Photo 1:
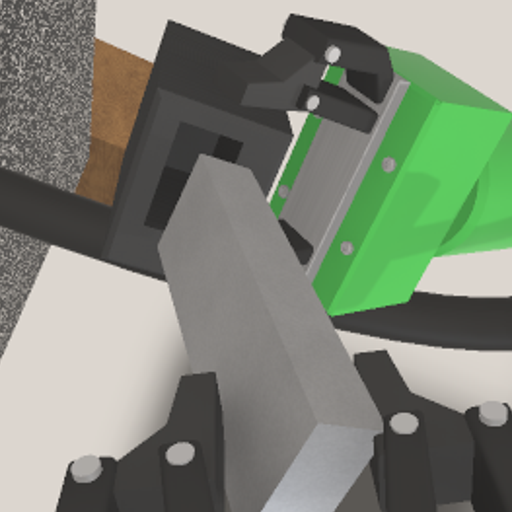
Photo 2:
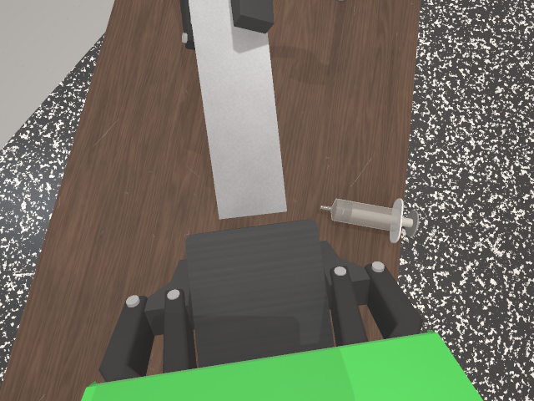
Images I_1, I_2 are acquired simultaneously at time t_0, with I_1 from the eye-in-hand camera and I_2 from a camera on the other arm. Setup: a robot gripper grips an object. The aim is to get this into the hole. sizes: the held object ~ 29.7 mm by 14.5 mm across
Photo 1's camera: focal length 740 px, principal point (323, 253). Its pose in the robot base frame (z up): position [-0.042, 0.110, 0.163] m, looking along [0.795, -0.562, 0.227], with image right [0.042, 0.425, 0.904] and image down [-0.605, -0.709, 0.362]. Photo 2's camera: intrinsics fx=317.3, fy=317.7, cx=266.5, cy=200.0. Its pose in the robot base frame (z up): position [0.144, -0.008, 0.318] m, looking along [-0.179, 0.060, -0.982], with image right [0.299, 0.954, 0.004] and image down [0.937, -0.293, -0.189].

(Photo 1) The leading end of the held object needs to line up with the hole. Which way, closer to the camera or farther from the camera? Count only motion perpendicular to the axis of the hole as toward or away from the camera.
closer

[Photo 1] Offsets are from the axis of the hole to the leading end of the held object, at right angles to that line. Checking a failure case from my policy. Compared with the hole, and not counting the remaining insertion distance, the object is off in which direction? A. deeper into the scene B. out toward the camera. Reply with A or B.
A

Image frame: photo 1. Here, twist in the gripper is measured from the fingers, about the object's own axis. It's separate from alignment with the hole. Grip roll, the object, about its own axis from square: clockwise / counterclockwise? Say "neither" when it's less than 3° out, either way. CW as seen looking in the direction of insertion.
clockwise

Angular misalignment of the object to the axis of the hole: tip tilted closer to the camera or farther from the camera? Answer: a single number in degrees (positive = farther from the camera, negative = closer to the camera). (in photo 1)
-4.0

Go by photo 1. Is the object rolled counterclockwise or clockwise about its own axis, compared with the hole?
clockwise

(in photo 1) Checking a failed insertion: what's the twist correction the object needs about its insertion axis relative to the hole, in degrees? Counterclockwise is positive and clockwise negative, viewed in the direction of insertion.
4.1°

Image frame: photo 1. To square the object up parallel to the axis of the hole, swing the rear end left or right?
left

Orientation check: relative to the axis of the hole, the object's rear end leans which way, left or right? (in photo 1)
right
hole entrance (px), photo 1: (192, 184)
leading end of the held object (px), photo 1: (203, 208)
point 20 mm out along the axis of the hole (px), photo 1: (191, 219)
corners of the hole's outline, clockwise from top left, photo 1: (180, 120), (243, 142), (203, 243), (143, 225)
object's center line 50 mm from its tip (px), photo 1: (250, 327)
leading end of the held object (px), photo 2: (253, 212)
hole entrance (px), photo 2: (261, 225)
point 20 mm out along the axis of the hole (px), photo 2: (255, 183)
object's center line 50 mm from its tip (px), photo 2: (239, 99)
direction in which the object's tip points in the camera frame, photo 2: [0.12, 0.98, 0.14]
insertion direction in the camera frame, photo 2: [0.13, 0.99, -0.07]
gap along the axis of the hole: 6.4 mm
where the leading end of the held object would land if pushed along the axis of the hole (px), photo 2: (255, 226)
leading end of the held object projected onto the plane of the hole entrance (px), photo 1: (203, 197)

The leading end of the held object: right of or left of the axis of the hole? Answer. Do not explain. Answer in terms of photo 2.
left

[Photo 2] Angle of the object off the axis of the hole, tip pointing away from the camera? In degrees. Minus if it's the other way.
12.2

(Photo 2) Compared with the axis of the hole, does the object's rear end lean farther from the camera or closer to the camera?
closer
